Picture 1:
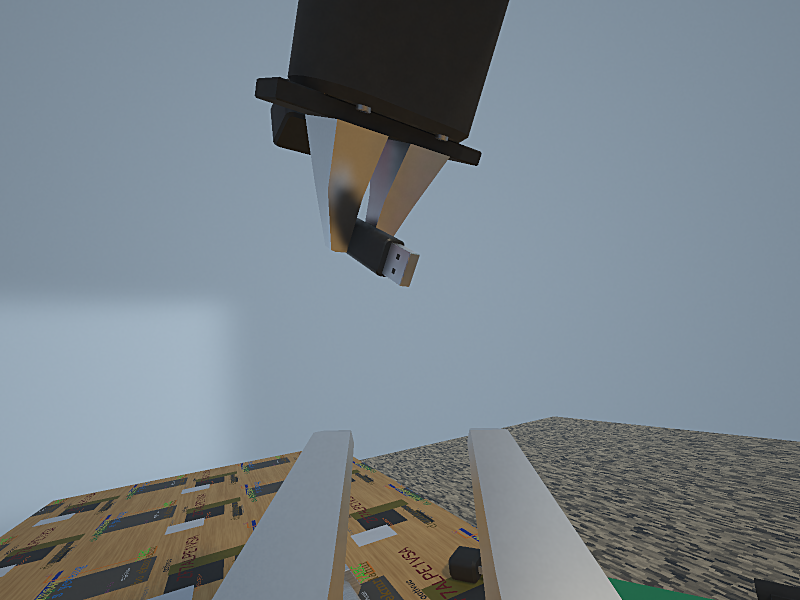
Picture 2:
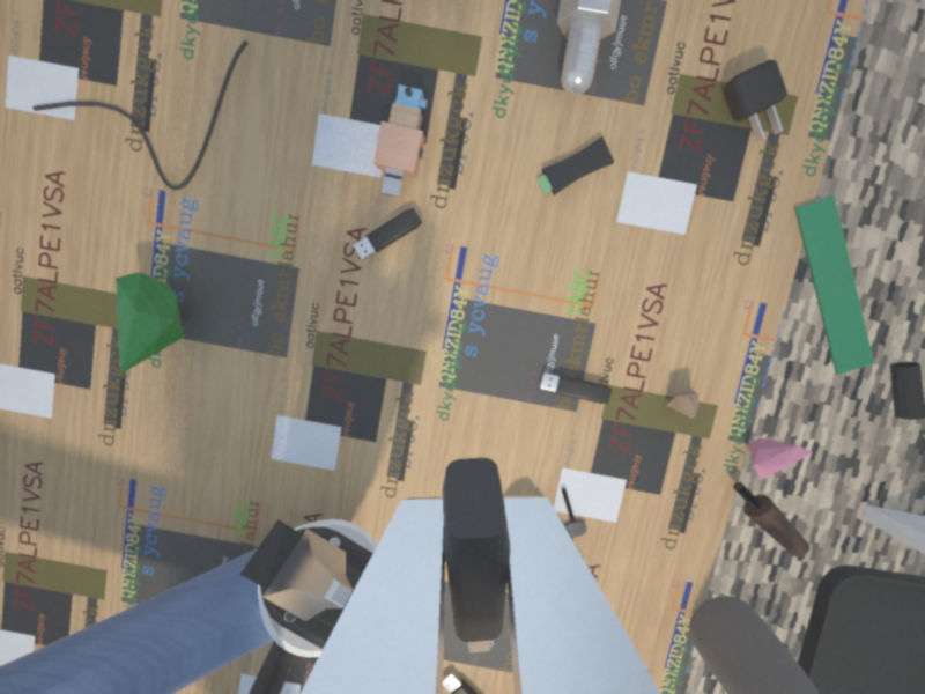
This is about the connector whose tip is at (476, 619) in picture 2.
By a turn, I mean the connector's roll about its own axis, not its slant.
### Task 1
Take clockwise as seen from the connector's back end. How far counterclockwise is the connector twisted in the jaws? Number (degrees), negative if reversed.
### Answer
4

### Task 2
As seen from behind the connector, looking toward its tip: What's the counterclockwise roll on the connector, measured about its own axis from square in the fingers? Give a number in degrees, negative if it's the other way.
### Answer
4

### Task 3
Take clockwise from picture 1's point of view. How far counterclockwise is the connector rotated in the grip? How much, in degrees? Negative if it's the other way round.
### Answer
-4

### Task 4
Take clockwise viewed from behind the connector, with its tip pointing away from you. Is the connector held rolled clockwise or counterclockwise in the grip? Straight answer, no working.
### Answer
counterclockwise
